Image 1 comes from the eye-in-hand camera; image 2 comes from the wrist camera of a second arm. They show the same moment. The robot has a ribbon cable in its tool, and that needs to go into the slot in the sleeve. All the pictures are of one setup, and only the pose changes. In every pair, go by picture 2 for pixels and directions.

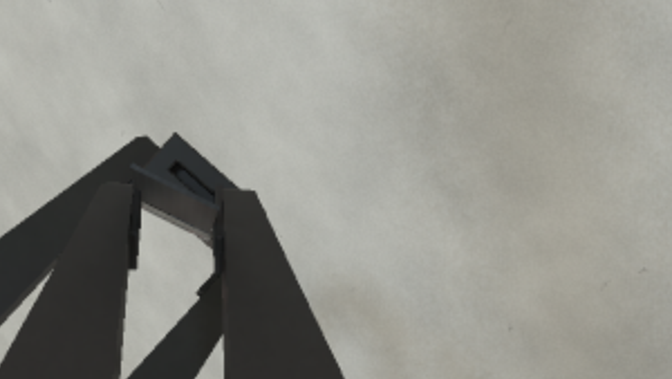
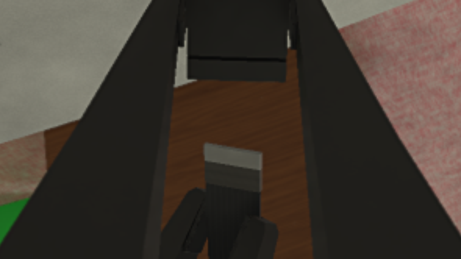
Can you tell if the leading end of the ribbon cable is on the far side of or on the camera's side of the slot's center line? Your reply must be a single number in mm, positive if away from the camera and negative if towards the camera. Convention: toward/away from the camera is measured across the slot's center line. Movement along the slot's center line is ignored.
-7.9

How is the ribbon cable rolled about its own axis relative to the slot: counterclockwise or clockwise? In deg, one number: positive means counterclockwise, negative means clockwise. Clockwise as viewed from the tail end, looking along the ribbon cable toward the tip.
15

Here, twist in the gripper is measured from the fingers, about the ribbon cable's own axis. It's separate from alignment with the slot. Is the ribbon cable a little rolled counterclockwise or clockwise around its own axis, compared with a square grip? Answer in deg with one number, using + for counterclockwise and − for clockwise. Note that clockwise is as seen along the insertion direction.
-24

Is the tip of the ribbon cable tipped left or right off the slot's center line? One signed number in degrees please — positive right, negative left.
-1

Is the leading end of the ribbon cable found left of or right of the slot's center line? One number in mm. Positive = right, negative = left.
-0.7
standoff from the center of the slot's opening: 14.2 mm

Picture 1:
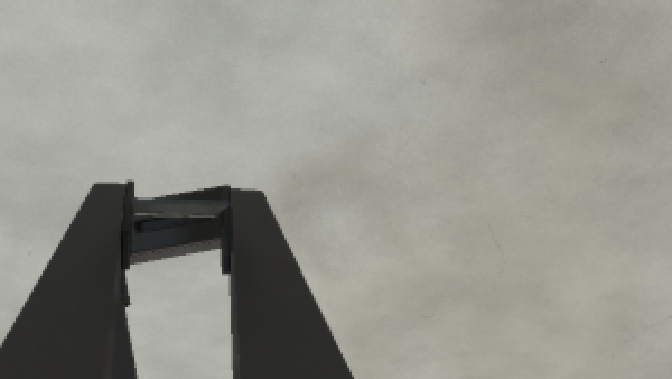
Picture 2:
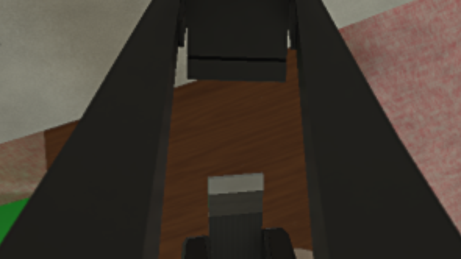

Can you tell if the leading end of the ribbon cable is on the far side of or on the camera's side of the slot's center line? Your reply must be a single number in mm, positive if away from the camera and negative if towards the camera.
-1.8

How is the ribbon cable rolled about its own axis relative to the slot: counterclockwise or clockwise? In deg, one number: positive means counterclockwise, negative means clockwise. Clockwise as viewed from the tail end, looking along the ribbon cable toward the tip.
-12

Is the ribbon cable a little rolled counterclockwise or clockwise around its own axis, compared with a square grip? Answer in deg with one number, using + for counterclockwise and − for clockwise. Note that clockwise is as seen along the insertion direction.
1

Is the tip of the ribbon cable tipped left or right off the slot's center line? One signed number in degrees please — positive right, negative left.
0

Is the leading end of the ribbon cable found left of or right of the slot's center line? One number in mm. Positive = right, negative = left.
0.0
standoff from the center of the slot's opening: 25.9 mm
